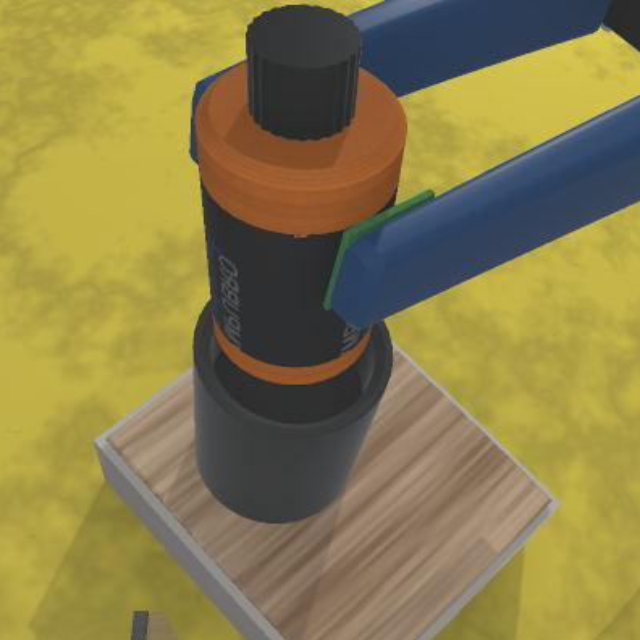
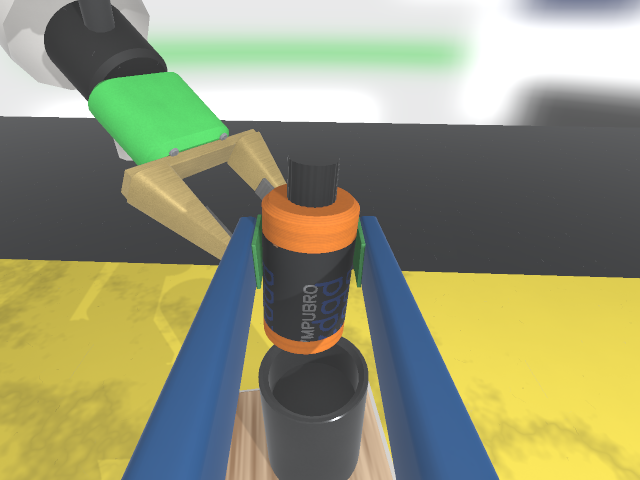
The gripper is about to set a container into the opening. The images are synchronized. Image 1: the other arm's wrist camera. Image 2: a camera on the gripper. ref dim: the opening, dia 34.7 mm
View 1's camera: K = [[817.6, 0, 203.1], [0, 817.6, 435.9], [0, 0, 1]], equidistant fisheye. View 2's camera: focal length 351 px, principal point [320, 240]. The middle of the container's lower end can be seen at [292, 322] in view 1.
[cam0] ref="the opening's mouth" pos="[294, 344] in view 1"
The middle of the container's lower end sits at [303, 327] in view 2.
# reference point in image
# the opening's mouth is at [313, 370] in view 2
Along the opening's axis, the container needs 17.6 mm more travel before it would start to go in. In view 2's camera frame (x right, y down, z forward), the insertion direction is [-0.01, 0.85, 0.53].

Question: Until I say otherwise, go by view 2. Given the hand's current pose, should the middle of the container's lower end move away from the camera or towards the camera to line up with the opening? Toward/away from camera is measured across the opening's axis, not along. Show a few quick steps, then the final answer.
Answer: View 2: leading end at [303, 327], opening at [313, 370]
View 1: leading end at [292, 322], opening at [294, 344]
Let g be the gap along the axis, d the offset away from view 2's camera, and s the offset to the right in view 2
s ≈ -3.5 mm
In view 2 it looks 14.9 mm out along the axis: 0.61 g + 0.79 d + 0.02 s = 14.9
In view 1 it looks 4.0 mm out along the axis: 0.53 g - 0.62 d + 0.58 s = 4.0
Solving: g = 17.6 mm, d = 5.3 mm
So: towards
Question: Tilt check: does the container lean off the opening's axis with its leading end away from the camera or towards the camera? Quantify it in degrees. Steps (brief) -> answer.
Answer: If it were straight, the container would be seen about 44° from end-on
It's seen about 46° from end-on
Its top leans 46 - 44 = 2° away from the camera, so its leading end points towards the camera
So: 2 deg towards
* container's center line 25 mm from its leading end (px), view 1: [296, 234]
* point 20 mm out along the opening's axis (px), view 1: [304, 289]
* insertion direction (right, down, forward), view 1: [0.00, 0.42, 0.91]
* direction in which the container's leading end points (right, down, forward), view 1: [0.06, 0.45, 0.89]
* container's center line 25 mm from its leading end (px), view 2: [307, 271]
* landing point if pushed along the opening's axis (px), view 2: [304, 358]
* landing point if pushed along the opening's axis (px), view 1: [284, 369]
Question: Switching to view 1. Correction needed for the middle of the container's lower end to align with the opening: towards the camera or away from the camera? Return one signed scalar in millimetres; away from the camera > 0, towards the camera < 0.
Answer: 6.3
